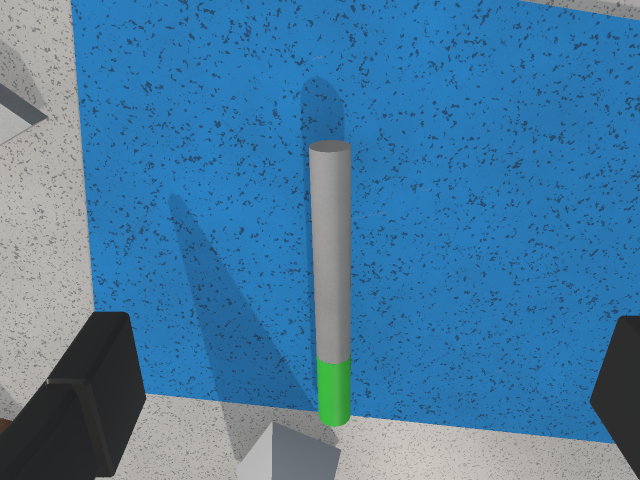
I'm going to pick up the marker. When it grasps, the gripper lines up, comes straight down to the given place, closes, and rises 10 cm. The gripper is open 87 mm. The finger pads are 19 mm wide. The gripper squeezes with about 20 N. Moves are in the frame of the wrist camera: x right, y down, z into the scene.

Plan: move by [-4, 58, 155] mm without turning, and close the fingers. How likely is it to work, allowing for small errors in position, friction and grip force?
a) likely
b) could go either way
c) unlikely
a
